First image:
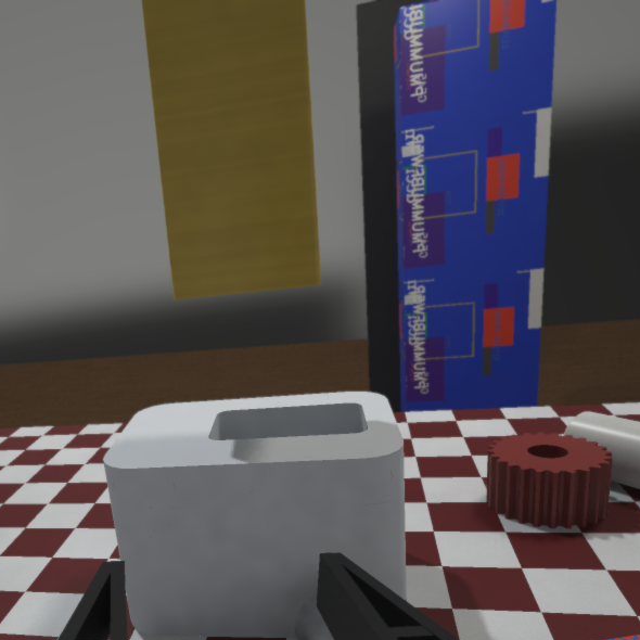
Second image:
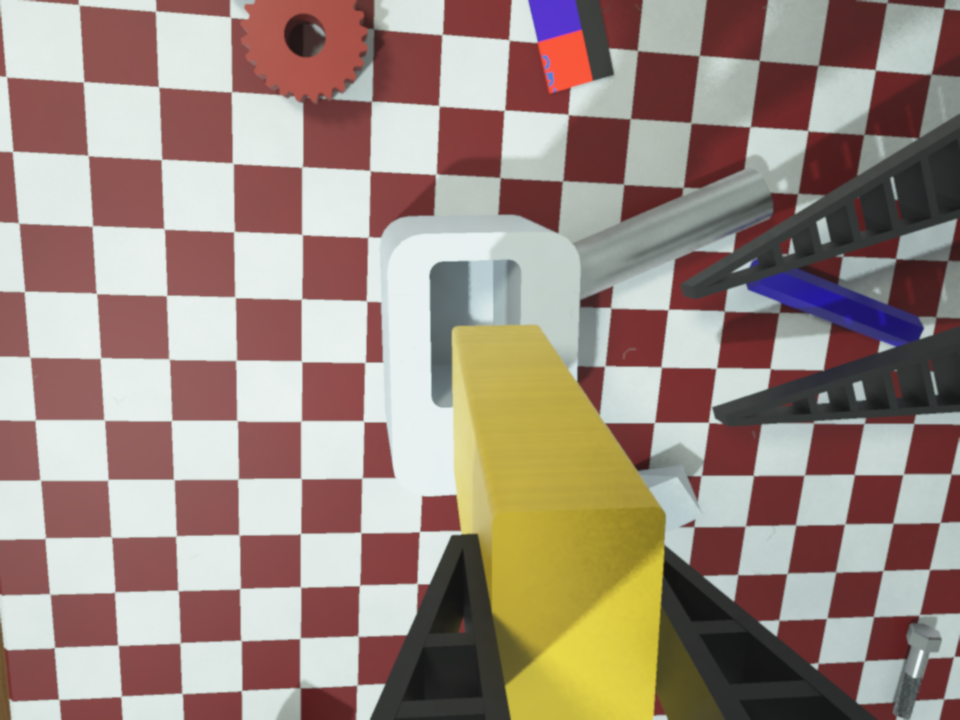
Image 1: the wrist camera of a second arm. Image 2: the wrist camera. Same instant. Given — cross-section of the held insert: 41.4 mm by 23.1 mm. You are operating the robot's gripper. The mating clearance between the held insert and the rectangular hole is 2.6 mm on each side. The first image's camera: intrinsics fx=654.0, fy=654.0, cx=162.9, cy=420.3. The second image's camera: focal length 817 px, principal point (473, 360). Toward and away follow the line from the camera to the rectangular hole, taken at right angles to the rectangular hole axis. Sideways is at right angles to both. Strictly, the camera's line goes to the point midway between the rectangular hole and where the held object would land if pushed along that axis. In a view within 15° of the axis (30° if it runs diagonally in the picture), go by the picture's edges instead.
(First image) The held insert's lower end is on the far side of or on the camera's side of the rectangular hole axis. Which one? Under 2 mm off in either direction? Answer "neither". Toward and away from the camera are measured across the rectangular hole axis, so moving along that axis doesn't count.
neither
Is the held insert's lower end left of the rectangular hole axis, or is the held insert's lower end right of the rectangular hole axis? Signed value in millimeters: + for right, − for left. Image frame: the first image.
-8.1
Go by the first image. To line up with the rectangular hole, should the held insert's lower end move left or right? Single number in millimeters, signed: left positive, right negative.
-8.1
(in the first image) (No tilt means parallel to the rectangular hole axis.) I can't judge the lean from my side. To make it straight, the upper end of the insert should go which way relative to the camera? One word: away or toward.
toward
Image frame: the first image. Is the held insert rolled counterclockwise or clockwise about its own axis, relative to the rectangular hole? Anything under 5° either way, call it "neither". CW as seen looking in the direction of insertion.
neither
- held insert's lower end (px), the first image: (248, 290)
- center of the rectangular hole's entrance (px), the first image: (286, 420)
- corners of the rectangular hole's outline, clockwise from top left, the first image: (218, 411), (361, 402), (369, 432), (206, 441)
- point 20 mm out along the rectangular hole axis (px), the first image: (282, 358)
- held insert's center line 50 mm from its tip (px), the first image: (233, 107)
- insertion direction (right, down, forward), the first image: [0.13, 0.94, 0.31]
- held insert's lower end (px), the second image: (496, 401)
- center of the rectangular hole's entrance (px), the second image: (475, 335)
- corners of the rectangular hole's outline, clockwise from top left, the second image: (428, 261), (521, 259), (519, 404), (431, 408)
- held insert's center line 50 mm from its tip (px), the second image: (520, 477)
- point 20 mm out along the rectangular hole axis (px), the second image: (486, 351)
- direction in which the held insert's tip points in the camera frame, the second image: [-0.07, -0.27, 0.96]
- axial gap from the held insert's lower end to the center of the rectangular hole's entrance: 41.2 mm
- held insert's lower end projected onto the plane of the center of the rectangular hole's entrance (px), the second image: (472, 360)
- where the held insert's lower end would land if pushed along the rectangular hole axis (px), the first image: (260, 421)
